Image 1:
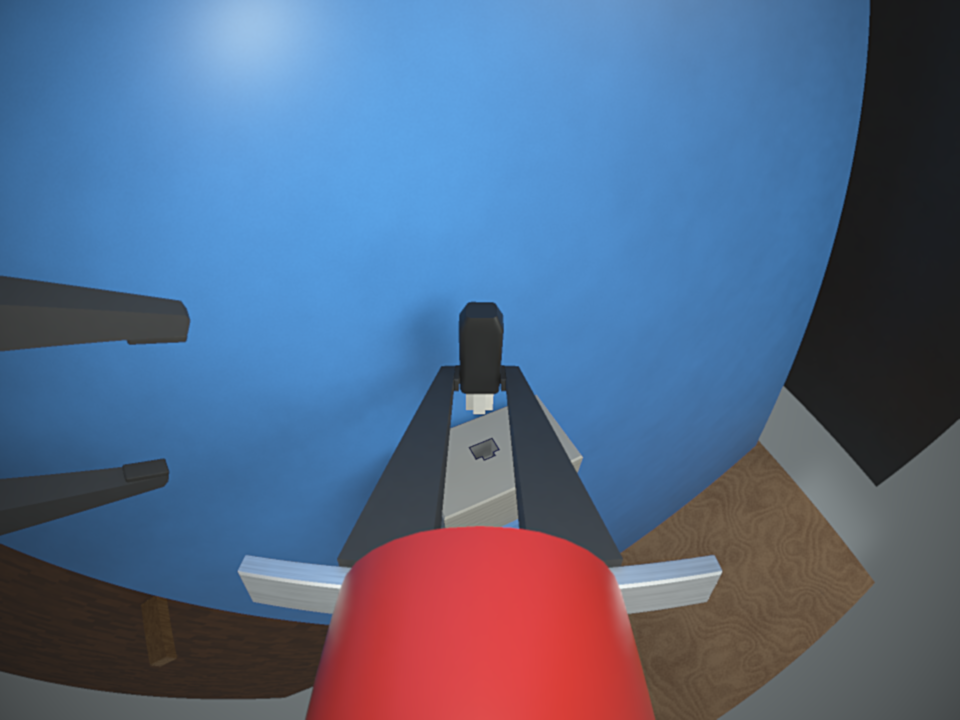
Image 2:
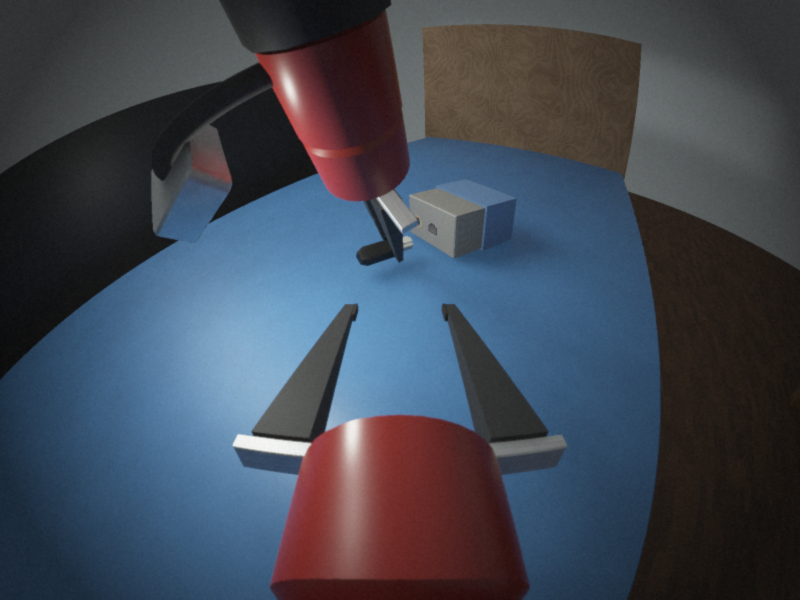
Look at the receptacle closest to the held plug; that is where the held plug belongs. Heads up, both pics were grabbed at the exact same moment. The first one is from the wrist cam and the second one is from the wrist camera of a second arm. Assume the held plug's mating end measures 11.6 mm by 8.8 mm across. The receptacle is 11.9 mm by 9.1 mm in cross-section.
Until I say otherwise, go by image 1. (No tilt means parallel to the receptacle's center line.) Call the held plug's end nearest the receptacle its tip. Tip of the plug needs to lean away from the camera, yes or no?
No

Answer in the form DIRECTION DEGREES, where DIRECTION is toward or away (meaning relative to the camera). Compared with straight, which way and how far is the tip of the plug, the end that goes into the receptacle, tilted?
away 2.3

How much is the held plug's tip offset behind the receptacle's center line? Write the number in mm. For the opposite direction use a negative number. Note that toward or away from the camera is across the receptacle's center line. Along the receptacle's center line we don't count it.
5

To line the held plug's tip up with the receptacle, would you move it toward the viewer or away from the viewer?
toward

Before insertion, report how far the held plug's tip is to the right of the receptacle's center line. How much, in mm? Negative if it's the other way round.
-3

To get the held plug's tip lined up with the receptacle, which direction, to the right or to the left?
right

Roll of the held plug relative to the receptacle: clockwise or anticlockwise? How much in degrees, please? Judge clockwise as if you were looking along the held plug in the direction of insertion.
26.3° clockwise

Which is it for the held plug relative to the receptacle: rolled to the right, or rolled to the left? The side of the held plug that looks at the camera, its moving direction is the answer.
left
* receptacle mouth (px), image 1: [484, 448]
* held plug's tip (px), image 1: [479, 404]
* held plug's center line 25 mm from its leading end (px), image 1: [480, 367]
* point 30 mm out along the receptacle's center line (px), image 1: [485, 411]
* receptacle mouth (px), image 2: [432, 229]
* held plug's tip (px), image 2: [409, 242]
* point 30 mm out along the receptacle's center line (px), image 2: [408, 237]
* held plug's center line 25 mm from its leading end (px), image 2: [388, 248]
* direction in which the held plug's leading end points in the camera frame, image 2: [0.83, -0.34, 0.44]
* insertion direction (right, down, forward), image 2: [0.83, -0.37, 0.41]
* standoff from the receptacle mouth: 29 mm
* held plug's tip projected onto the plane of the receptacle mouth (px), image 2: [432, 234]
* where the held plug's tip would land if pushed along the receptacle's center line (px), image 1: [479, 440]

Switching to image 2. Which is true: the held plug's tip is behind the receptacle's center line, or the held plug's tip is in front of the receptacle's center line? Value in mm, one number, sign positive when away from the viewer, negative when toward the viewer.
3

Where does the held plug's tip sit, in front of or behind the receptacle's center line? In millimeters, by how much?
3 mm behind
